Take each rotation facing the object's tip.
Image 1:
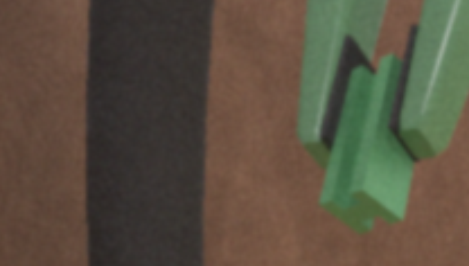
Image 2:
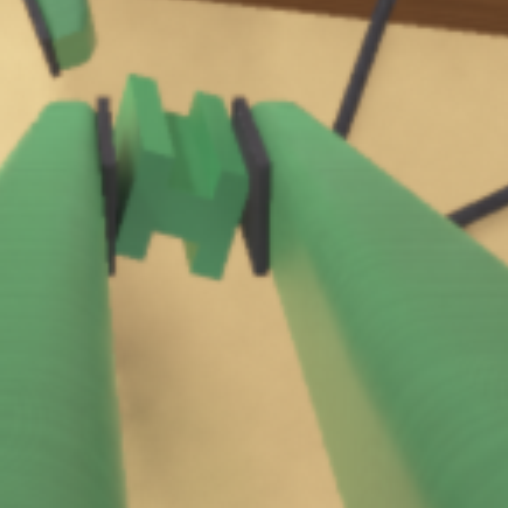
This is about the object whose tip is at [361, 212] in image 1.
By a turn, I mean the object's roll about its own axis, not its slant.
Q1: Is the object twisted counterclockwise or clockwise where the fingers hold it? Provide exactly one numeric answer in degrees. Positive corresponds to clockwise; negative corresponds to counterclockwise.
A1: -15.2
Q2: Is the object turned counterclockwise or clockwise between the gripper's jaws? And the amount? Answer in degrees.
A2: counterclockwise, 15.2°
